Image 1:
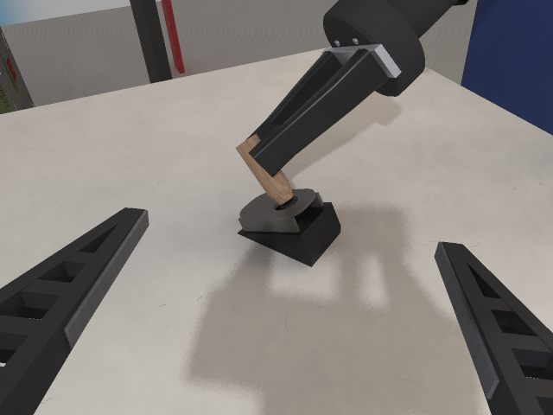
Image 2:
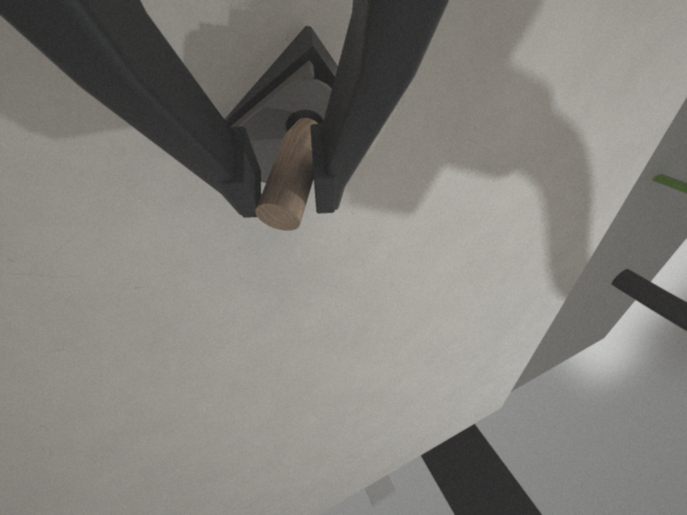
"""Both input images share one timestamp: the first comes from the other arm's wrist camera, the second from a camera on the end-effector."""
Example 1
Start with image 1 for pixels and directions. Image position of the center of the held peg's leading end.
x=286, y=200

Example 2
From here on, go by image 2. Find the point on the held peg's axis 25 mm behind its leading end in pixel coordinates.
x=295, y=166

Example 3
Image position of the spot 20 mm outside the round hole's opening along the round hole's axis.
x=306, y=153

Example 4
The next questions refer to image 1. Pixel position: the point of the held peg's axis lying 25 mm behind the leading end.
x=268, y=173

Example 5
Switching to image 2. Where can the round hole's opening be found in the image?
x=305, y=129

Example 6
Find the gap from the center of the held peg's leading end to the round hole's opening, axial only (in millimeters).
2.2

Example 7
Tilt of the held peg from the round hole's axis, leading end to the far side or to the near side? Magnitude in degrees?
9° to the near side

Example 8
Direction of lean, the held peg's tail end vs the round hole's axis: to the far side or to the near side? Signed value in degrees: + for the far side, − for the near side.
9

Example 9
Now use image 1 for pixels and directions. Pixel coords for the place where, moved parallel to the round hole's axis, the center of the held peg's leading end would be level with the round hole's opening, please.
x=287, y=202

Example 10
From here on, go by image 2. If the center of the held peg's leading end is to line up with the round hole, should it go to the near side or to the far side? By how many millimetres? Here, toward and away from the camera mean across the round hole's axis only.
1.4 mm to the far side

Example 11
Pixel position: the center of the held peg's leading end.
x=308, y=129

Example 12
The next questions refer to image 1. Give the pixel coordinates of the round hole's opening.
x=285, y=202

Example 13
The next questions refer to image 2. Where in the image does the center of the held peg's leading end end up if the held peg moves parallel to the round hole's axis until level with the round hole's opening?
x=308, y=126
